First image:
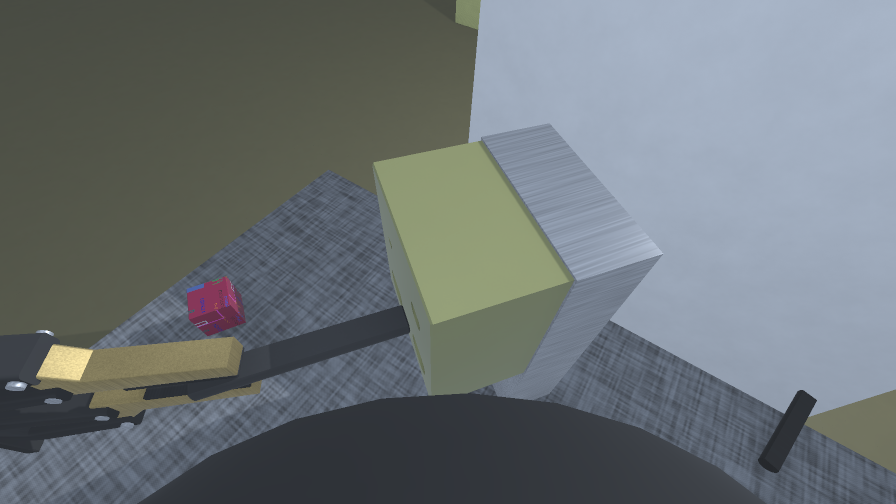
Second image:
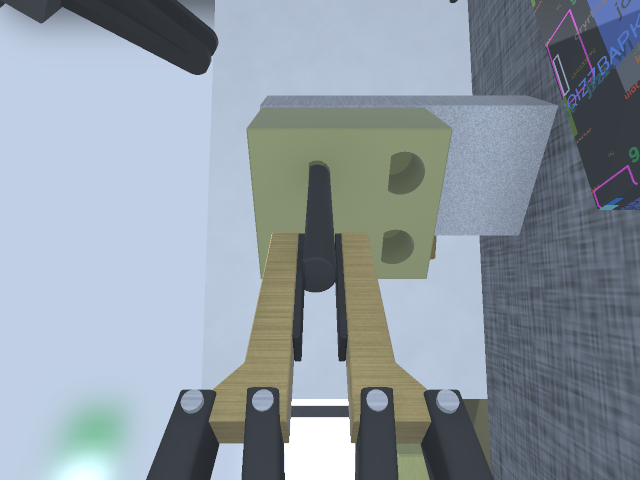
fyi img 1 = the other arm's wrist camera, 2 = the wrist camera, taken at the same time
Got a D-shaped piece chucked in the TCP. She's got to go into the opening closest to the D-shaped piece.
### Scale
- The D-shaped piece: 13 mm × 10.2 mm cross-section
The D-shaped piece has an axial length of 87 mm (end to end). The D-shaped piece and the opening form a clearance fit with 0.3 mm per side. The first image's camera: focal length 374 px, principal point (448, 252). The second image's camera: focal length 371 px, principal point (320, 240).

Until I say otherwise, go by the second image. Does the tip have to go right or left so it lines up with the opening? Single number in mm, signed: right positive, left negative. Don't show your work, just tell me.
0

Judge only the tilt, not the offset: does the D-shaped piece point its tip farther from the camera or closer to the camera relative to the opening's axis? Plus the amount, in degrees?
0°

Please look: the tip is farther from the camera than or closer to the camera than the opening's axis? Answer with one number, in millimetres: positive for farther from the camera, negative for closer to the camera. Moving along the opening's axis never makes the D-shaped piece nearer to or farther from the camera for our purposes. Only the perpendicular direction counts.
0

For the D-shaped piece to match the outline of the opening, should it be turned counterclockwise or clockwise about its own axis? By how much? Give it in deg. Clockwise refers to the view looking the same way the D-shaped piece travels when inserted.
0°
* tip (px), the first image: (406, 318)
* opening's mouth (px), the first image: (415, 315)
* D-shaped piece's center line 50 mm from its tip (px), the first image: (289, 354)
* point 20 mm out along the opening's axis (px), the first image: (371, 329)
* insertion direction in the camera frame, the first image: [0.94, -0.25, 0.23]
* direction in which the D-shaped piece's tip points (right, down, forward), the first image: [0.94, -0.26, 0.23]
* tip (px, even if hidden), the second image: (317, 176)
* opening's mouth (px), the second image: (316, 173)
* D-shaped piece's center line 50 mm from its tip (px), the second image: (316, 221)
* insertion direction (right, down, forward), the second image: [0.00, -0.49, 0.87]
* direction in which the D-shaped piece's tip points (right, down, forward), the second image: [0.00, -0.49, 0.87]
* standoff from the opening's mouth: 4 mm
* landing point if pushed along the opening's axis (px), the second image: (317, 173)
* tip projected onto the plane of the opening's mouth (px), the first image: (415, 315)
